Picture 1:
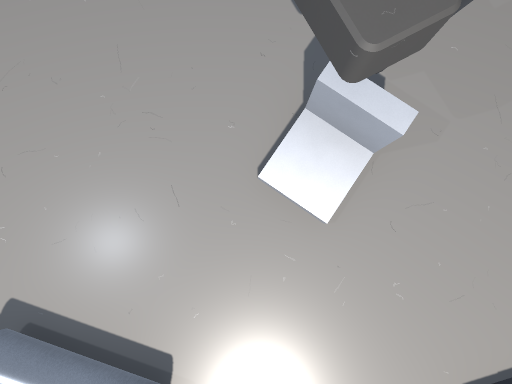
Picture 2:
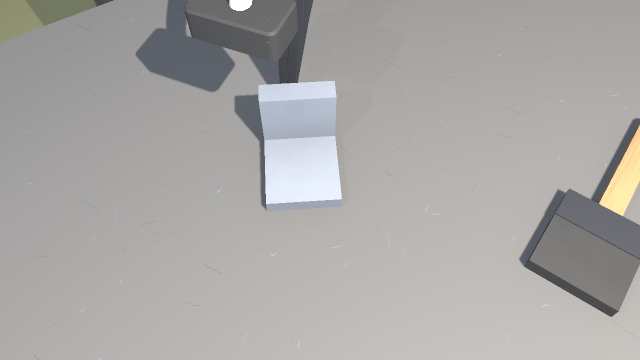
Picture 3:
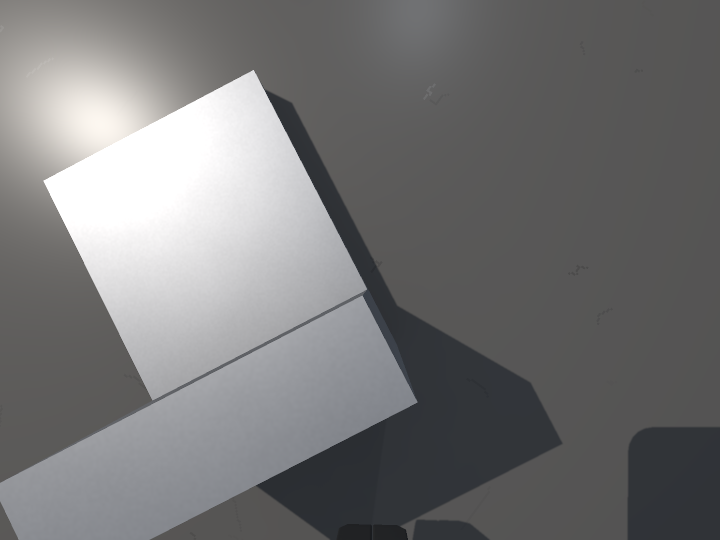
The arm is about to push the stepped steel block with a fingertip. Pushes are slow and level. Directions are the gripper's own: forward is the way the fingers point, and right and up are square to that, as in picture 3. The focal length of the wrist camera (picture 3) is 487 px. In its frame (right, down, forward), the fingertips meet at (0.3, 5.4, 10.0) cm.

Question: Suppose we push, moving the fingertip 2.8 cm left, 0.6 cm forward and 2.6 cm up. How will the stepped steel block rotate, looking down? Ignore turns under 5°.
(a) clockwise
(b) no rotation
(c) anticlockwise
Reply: a

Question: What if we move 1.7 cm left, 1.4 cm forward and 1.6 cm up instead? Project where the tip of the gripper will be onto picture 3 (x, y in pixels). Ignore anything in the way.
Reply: (296, 425)

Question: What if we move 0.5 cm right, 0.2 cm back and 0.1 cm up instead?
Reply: (395, 538)

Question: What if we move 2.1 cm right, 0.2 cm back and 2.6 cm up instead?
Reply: (484, 425)

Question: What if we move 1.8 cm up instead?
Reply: (372, 457)

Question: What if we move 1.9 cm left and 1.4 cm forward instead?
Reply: (292, 490)

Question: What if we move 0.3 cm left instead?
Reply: (355, 534)
